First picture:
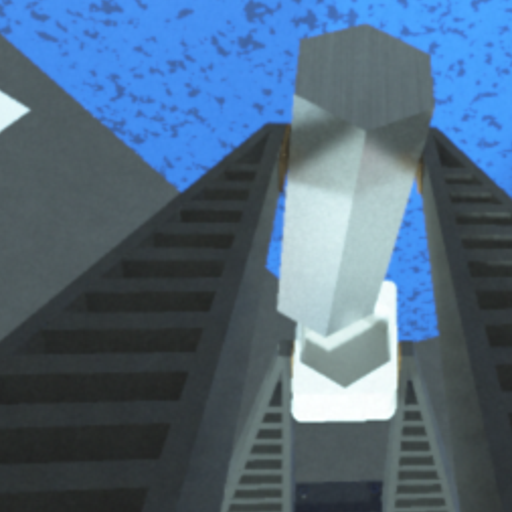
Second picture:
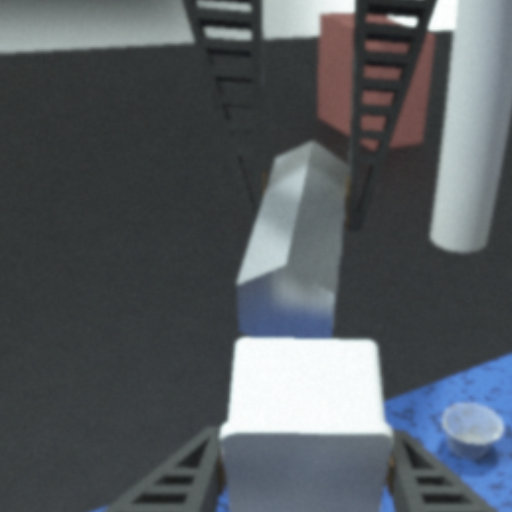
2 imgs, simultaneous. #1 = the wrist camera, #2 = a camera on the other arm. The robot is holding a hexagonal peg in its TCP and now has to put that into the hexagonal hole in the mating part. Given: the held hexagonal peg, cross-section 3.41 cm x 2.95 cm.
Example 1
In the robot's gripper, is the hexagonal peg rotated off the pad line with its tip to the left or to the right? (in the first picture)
Left
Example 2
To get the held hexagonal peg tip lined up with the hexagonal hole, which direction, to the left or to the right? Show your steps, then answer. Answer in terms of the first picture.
Tip at [327, 286], hexagonal hole at [346, 335]
Gap along the axis ≈ 36.5 mm
Pushed straight in, it lands at [329, 326]
Its miss has a component of 17.7 px to the left
Scale that way ≈ 2.81 px/mm
Offset = 17.7 / 2.81 = 6.3 mm
=> Right
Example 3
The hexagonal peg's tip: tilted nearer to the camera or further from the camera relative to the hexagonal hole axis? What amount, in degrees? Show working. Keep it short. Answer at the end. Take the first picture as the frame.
If it were straight, the hexagonal peg would be seen about 23° from end-on
It's seen about 29° from end-on
Its back end leans 29 - 23 = 6° further from the camera, so its tip points nearer to the camera
=> 6° nearer
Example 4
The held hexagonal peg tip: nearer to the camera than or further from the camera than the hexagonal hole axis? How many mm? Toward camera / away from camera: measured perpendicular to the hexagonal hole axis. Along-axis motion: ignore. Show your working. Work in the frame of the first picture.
The first picture: tip at [327, 286], hexagonal hole at [346, 335]
The second picture: tip at [285, 312], hexagonal hole at [306, 393]
Let g be the gap along the axis, d the offset away from the first picture's camera, and s the offset to the right in the first picture
s ≈ -6.3 mm
In the first picture it looks 14.7 mm out along the axis: 0.32 g + 0.95 d + 0.04 s = 14.7
In the second picture it looks 25.3 mm out along the axis: 0.75 g - 0.66 d - 0.04 s = 25.3
Solving: g = 36.4 mm, d = 3.5 mm
=> 3.5 mm further
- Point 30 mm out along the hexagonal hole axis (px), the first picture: [347, 303]
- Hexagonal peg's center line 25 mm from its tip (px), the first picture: [335, 244]
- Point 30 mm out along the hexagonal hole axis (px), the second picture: [306, 319]
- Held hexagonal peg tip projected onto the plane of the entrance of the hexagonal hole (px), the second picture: [283, 400]
